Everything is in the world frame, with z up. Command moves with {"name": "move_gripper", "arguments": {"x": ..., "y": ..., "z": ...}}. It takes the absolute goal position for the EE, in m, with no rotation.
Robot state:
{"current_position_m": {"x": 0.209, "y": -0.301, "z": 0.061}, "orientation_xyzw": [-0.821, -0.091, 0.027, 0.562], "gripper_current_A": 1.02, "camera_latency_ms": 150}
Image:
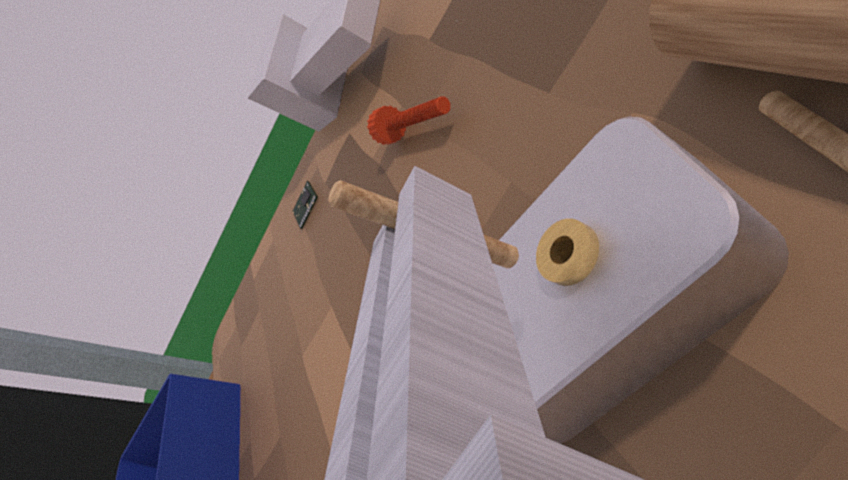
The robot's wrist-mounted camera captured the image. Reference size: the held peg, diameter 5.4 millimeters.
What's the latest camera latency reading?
150 ms
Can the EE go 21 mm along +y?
{"name": "move_gripper", "arguments": {"x": 0.209, "y": -0.280, "z": 0.061}}
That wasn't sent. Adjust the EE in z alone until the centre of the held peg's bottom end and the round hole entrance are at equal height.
{"name": "move_gripper", "arguments": {"x": 0.209, "y": -0.301, "z": 0.050}}
